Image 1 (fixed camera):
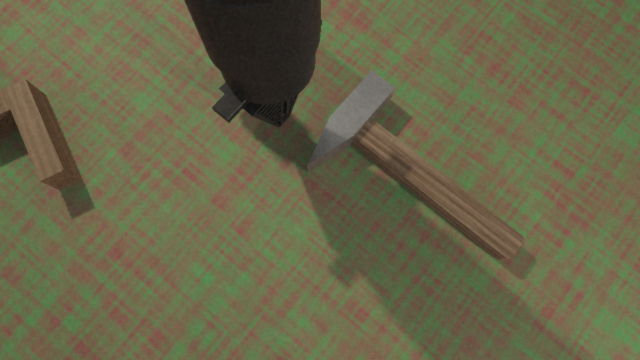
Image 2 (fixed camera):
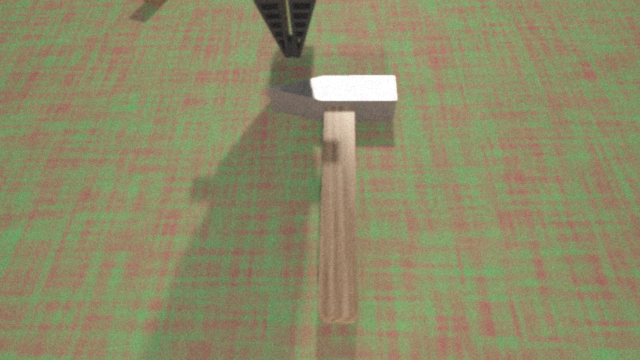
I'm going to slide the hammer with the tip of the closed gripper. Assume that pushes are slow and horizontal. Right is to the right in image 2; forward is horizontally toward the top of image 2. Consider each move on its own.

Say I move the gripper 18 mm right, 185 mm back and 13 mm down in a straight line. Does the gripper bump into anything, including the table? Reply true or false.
true

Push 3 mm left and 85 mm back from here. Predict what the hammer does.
It slides, and turns counterclockwise by about 40° (seen from above).

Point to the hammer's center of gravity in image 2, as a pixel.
[343, 107]

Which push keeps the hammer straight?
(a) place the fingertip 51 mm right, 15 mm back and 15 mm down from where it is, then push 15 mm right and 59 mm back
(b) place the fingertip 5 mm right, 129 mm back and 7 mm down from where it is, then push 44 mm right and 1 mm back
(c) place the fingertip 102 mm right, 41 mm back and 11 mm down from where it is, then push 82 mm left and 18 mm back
(c)

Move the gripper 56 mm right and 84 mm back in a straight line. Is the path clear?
No.

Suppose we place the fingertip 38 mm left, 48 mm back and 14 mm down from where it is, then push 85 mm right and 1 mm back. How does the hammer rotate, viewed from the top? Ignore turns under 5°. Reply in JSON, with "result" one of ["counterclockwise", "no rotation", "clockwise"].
{"result": "clockwise"}
